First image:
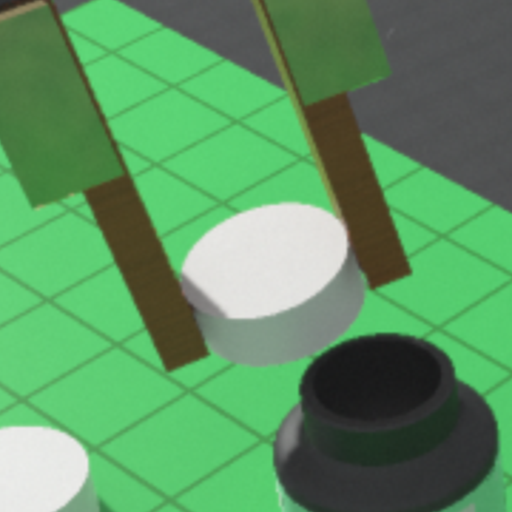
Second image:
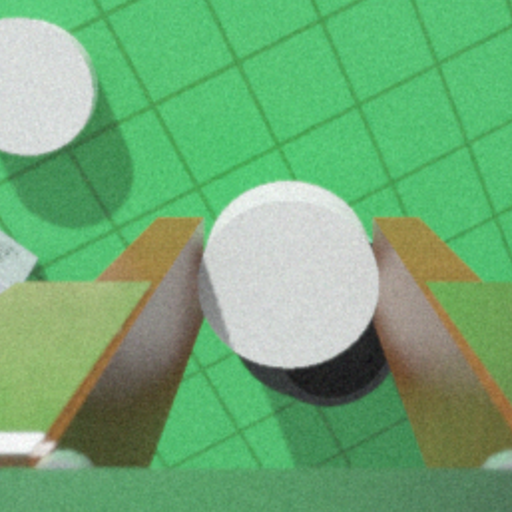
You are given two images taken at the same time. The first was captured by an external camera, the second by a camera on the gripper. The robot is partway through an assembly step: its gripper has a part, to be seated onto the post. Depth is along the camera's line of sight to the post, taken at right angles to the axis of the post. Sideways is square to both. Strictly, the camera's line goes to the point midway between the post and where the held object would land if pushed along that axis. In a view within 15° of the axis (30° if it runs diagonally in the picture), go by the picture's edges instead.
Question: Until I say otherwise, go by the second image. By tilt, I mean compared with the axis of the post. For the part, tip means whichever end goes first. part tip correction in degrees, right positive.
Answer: -9.7

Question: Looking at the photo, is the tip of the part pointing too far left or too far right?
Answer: It's pointing too far right.

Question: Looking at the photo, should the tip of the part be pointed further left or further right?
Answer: It should be pointed further left.

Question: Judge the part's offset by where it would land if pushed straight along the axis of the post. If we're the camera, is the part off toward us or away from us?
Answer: toward us
